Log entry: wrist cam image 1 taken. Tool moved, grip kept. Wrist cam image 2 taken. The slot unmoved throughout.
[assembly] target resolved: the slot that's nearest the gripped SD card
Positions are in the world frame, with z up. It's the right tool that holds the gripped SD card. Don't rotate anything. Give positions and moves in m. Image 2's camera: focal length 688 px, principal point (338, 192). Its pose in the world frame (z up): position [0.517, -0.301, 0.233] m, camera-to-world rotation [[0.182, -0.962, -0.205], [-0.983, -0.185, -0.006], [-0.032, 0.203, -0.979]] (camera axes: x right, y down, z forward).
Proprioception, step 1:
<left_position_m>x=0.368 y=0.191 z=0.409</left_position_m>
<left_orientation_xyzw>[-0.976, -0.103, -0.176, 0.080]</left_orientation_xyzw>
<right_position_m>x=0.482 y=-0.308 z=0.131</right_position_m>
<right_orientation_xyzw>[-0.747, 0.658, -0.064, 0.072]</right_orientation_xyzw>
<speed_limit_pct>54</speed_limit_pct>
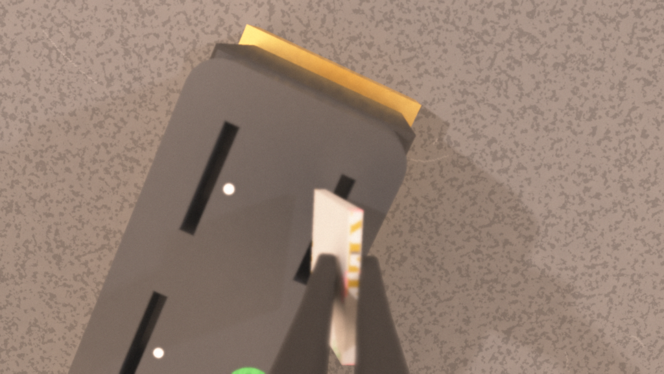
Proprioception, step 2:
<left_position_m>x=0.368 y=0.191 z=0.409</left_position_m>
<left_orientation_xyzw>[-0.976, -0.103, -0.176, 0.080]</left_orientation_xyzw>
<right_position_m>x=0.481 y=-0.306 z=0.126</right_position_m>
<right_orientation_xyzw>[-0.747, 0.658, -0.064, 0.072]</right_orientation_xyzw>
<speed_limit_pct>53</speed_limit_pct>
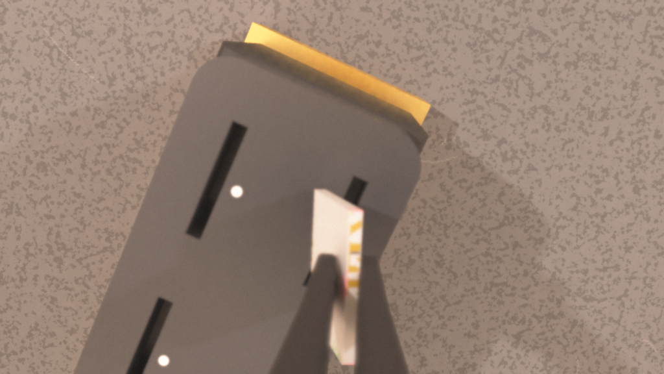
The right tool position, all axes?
x=0.481 y=-0.306 z=0.126
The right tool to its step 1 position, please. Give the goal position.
x=0.482 y=-0.308 z=0.131
